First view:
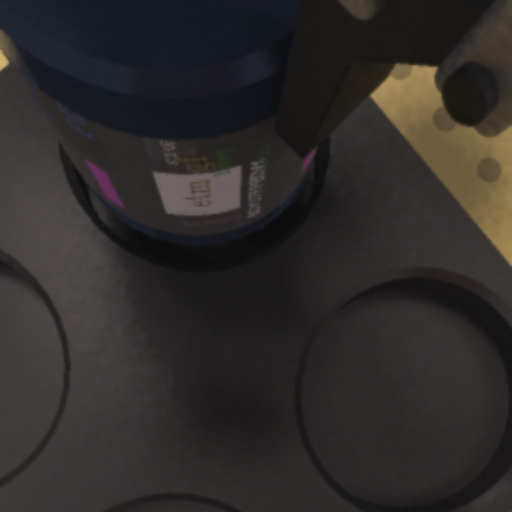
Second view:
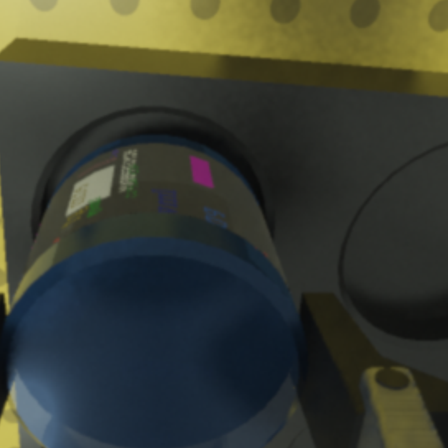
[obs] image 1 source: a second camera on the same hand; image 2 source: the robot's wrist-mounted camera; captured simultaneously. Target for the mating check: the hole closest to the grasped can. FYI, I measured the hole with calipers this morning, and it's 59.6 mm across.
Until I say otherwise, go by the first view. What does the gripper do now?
It's lined up and straight, so slide it straight in.
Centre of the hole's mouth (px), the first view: x=197, y=136
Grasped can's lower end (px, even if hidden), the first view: x=195, y=125
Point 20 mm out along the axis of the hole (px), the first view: x=189, y=81
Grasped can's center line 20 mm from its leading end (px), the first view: x=186, y=65
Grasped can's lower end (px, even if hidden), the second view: x=153, y=242
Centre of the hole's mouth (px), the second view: x=153, y=233
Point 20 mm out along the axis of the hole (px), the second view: x=153, y=269
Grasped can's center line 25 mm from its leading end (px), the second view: x=153, y=292
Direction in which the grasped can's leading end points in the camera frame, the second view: [0.00, -0.58, 0.82]
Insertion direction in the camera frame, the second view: [0.00, -0.58, 0.82]
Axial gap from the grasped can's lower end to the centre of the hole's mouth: 5.1 mm
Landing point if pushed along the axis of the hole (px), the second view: x=153, y=234
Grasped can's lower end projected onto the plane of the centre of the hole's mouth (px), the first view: x=196, y=137

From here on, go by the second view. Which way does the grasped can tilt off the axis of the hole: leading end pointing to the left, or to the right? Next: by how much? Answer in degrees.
0 degrees
